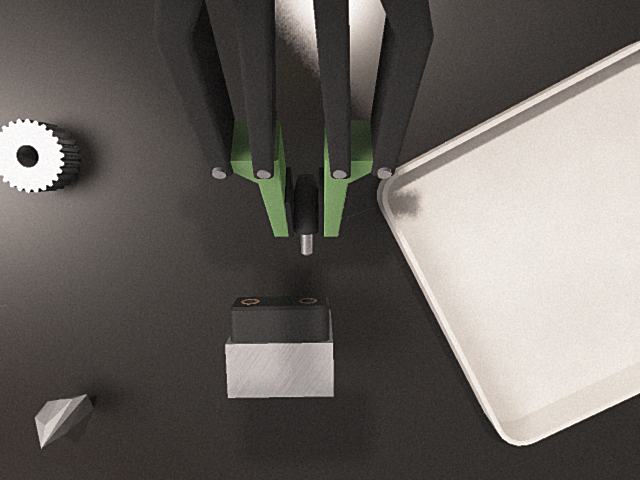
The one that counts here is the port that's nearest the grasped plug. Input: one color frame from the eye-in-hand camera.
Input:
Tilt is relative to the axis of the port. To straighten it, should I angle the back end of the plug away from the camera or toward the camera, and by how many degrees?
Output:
Away from the camera, 9 degrees
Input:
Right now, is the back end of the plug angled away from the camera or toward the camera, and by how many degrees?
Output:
Toward the camera, 9 degrees
